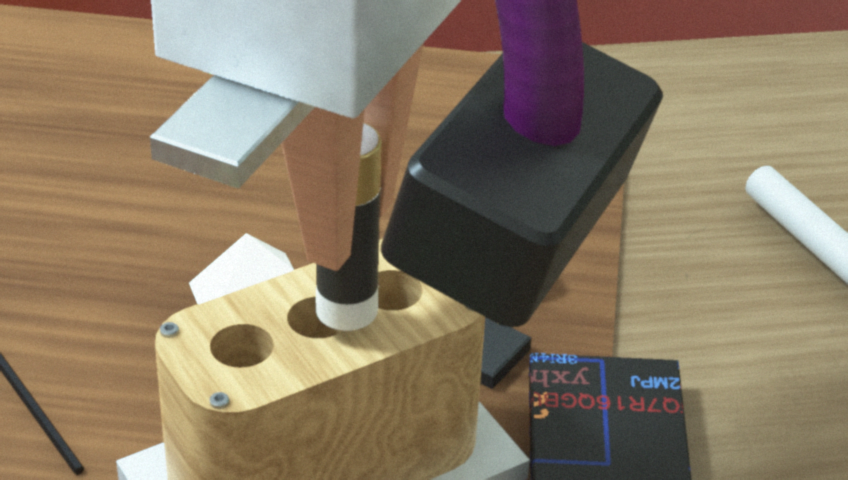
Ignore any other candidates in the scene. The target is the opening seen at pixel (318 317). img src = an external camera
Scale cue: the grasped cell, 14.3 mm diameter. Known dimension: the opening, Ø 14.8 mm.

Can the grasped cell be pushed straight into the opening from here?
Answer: Not yet. Move the grasped cell 6.7 mm to the left and 2.9 mm further from the camera. Then guide it straight in.
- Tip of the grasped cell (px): (347, 310)
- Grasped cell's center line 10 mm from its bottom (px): (347, 278)
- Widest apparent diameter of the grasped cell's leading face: 61 px
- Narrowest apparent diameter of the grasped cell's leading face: 41 px
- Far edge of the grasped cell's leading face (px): (346, 290)
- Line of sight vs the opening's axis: 47.6°
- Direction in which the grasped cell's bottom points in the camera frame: [-0.03, 0.77, 0.64]
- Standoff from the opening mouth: 4.7 mm
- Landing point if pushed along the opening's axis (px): (346, 325)
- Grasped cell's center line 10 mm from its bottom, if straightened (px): (347, 278)
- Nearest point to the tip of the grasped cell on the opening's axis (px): (318, 302)
